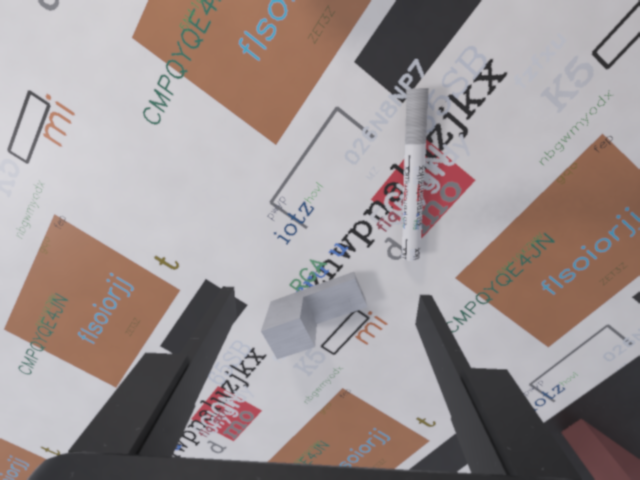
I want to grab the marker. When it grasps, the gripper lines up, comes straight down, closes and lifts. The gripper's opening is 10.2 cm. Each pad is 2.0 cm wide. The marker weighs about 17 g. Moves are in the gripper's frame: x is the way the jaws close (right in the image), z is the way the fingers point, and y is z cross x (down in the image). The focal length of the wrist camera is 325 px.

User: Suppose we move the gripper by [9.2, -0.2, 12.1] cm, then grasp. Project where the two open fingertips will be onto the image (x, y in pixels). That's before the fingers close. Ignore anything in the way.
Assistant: [373, 231] and [487, 236]

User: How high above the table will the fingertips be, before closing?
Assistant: 0.3 cm

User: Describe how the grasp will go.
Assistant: It's held firmly, and lifts cleanly.
